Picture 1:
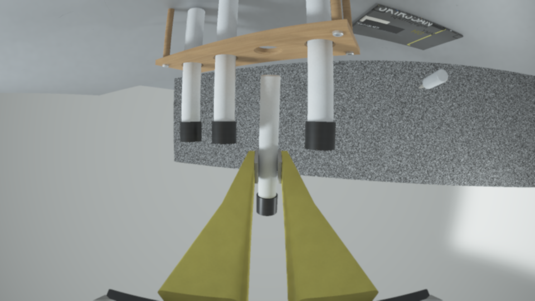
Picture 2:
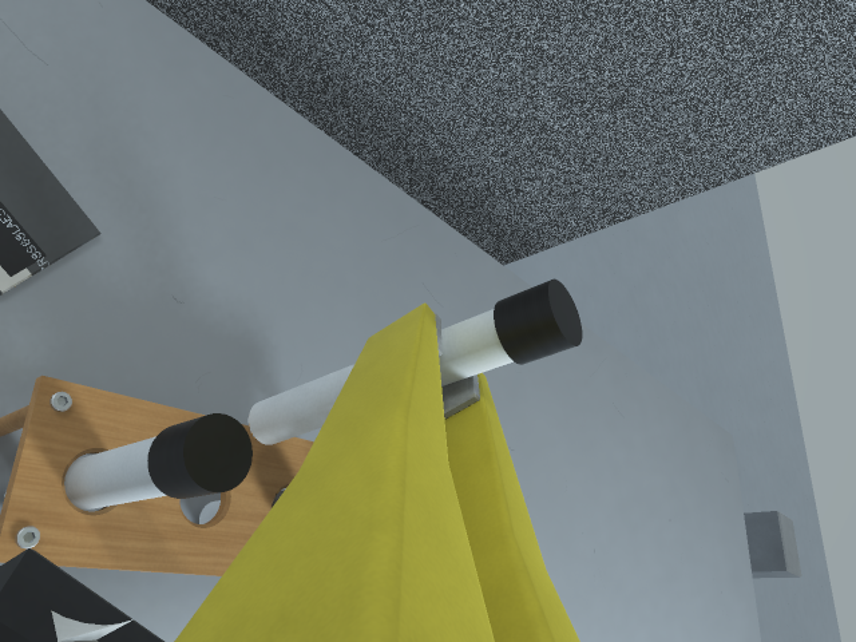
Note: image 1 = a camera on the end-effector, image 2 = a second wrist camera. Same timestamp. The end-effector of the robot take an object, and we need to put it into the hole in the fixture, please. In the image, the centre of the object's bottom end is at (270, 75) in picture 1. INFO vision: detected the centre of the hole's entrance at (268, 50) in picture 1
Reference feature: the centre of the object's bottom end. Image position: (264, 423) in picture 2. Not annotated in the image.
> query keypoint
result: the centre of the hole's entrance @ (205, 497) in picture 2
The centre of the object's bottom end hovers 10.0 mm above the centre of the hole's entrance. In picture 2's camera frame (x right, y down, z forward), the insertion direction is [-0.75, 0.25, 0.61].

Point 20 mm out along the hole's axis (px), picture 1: (267, 84)
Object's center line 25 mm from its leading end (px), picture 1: (269, 112)
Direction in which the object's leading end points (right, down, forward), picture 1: [0.03, -0.97, -0.24]
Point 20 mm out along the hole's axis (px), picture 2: (247, 490)
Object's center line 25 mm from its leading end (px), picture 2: (325, 401)
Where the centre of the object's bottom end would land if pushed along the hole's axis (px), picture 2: (244, 428)
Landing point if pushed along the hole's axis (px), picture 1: (270, 61)
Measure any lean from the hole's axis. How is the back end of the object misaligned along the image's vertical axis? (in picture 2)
Tilted up
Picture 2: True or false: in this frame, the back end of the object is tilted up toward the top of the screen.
True
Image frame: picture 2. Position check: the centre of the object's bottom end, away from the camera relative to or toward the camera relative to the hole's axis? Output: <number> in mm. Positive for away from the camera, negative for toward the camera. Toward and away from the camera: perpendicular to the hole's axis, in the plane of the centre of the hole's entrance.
16.5
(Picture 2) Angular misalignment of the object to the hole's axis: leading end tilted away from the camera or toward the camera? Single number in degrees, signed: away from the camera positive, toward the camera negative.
-7
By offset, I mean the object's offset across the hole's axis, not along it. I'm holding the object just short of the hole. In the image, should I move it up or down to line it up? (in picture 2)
down
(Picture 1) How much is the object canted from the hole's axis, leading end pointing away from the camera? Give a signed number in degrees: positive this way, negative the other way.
-8
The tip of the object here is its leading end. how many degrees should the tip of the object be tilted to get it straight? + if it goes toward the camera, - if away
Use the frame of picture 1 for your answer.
-8°
